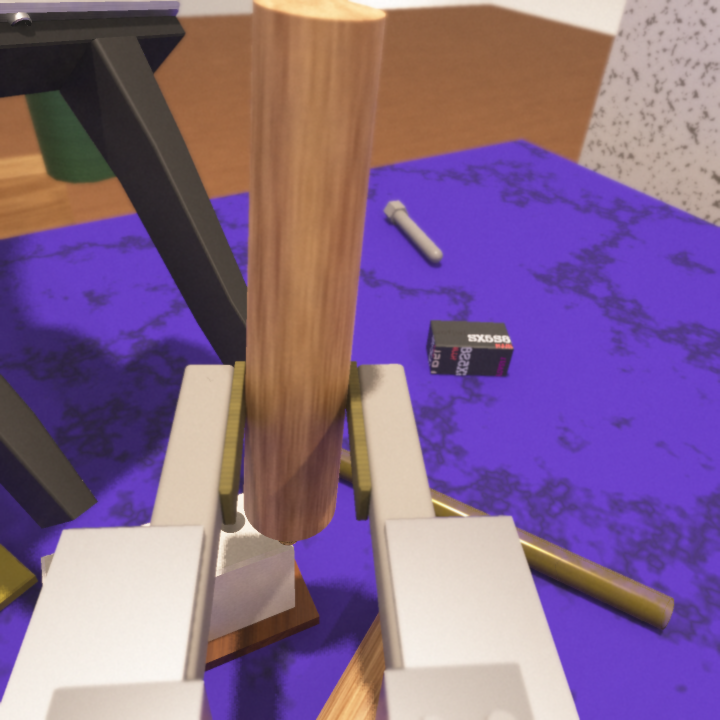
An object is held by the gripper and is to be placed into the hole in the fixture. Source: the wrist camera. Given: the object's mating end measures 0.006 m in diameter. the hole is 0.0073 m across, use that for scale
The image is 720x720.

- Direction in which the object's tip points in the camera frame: [-0.11, 0.78, 0.62]
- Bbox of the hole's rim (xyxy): [218, 510, 245, 533]
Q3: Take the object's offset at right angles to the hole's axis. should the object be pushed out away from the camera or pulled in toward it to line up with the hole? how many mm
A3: pushed out away from the camera, 11.8 mm
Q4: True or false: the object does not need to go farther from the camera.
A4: False
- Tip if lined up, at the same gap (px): [229, 505]
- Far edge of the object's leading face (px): [287, 526]
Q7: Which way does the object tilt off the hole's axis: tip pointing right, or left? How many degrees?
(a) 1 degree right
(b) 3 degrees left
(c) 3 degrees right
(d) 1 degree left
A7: b
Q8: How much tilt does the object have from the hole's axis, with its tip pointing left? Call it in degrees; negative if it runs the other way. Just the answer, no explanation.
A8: 3
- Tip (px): [288, 536]
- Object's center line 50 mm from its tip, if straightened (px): [284, 390]
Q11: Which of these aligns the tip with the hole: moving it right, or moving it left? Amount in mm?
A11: Left, 14.3 mm
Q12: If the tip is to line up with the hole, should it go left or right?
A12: Left
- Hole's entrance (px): [231, 521]
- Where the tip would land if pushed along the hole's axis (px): [288, 552]
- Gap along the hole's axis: 7.3 mm
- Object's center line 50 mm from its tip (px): [296, 390]
